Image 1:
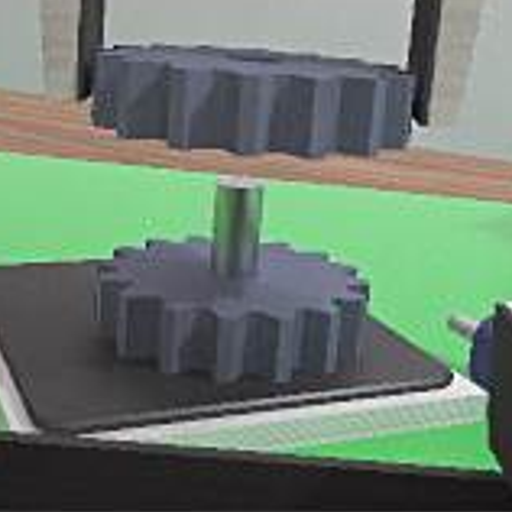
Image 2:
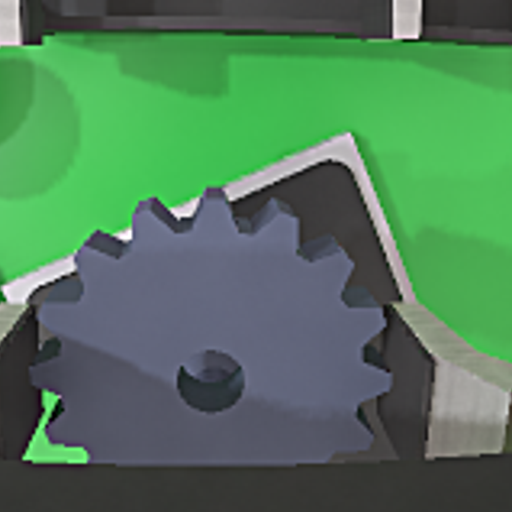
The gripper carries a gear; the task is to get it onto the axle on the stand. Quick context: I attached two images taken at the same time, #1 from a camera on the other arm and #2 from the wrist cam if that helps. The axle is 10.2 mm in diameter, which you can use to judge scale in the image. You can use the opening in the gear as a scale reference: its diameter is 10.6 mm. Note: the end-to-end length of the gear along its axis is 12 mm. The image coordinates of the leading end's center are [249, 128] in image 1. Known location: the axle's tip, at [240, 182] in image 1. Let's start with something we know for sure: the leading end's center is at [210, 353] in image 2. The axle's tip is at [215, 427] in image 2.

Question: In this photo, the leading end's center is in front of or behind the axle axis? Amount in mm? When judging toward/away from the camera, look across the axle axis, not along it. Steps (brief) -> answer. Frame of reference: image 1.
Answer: Image 1: leading end at [249, 128], axle at [240, 182]
Image 2: leading end at [210, 353], axle at [215, 427]
Let g be the gap along the axis, d the offset away from image 1's camera, and s the offset to the right in image 1
s ≈ 1.1 mm
In image 1 it looks 9.8 mm out along the axis: 0.98 g + 0.21 d = 9.8
In image 2 it looks -12.7 mm out along the axis: 0.45 g + 0.89 d - 0.03 s = -12.7
Solving: g = 14.6 mm, d = -21.6 mm
Final answer: In front, 21.6 mm

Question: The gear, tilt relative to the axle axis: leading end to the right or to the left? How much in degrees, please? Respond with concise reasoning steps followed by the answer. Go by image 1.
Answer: Leading end at [249, 128]
10 mm back along its center line: [254, 73]
If it were straight, that would be at [254, 73]
The difference has a component of 0.0 px to the left
At about 5.59 px/mm, that's 0.0 / 5.59 = 0.0 mm
Its rear end leans asin(0.0 / 10) = 0° that way
Final answer: 0 deg
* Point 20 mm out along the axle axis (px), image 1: [247, 85]
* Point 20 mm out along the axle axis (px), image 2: [216, 478]
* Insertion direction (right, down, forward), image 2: [0.00, -0.18, 0.98]
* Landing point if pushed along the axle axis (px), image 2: [210, 326]
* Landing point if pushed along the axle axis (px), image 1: [244, 206]
